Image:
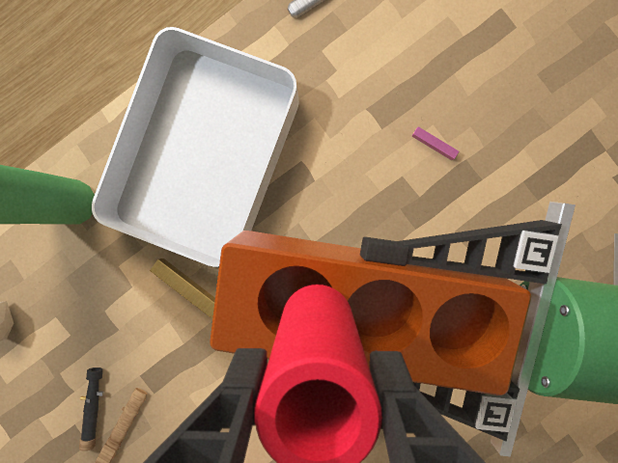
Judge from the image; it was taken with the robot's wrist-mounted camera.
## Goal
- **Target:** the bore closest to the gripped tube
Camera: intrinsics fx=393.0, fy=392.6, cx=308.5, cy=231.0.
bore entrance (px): [296, 304]
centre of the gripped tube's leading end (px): [317, 319]
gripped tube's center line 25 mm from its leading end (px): [317, 340]
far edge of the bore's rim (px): [293, 341]
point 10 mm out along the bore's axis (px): [295, 312]
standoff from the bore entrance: 1.1 mm
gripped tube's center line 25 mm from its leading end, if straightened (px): [316, 344]
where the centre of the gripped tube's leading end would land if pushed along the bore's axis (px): [317, 318]
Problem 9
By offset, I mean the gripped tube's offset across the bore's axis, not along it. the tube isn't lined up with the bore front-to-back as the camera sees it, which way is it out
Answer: back, away from the camera
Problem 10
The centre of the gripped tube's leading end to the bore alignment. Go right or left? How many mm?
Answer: 9.4 mm left
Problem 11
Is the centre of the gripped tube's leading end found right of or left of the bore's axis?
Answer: right
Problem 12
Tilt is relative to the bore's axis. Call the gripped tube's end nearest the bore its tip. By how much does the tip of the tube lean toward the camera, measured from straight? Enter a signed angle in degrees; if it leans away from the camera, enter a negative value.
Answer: -3°
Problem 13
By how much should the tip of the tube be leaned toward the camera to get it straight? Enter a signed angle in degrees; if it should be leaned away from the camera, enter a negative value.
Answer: 3°
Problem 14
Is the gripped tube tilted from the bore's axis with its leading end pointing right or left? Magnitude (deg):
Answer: 0°
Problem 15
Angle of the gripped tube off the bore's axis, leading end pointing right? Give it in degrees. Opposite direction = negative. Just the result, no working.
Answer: 0
